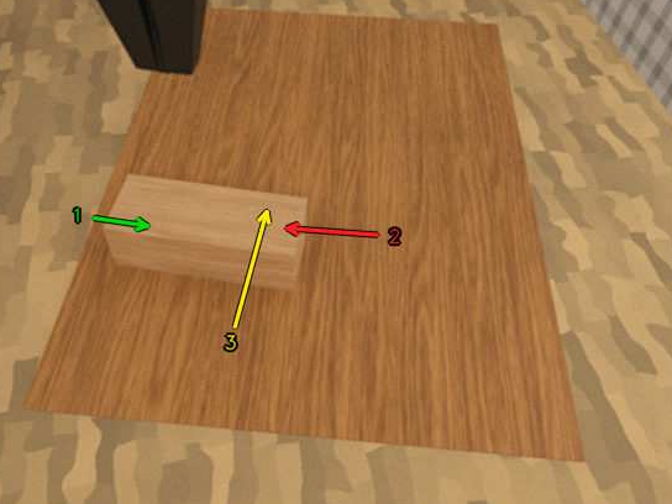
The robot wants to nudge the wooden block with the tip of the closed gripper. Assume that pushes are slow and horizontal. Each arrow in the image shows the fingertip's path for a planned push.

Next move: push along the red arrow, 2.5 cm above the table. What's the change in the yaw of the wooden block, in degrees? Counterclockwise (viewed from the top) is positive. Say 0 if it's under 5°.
0
